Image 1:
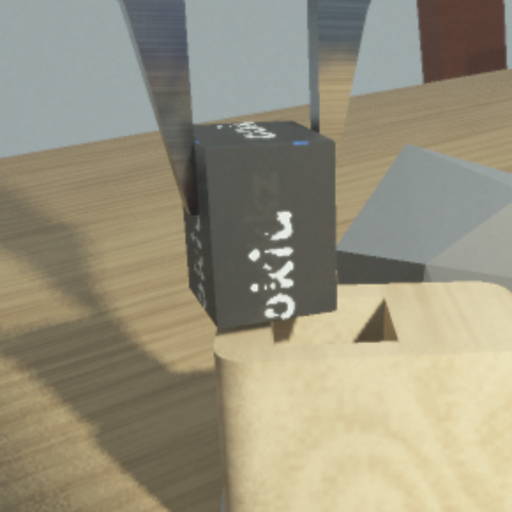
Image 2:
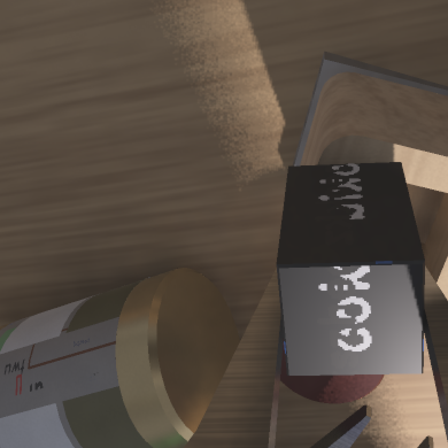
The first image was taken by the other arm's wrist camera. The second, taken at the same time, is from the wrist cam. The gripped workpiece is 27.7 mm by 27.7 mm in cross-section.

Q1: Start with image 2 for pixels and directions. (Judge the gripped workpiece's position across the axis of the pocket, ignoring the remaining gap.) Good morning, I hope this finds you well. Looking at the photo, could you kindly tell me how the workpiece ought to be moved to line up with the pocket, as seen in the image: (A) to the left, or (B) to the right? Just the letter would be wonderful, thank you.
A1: B

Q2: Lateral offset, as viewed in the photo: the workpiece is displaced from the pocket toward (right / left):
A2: Left

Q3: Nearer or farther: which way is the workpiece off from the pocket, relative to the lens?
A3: Nearer

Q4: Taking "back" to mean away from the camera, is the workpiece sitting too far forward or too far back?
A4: too far forward

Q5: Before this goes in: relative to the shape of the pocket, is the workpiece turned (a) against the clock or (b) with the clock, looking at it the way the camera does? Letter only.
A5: a
